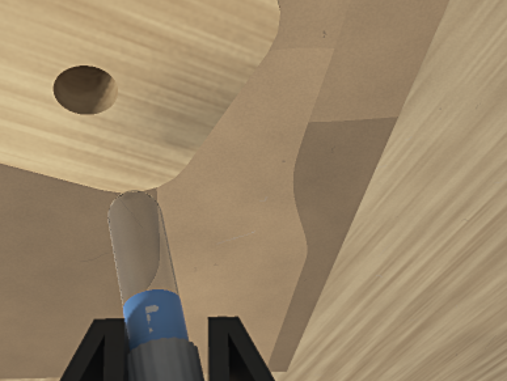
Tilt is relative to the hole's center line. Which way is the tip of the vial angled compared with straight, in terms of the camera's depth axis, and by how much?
Away from the camera, 2°

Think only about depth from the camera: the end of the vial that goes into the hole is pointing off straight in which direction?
Away from the camera

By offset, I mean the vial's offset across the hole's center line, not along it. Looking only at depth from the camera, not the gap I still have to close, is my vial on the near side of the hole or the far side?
It's on the far side.

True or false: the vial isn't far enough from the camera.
False

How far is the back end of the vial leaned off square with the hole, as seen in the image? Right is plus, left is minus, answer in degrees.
6°

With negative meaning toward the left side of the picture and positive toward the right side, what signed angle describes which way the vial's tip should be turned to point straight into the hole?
+6°

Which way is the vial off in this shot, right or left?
It's off to the right.
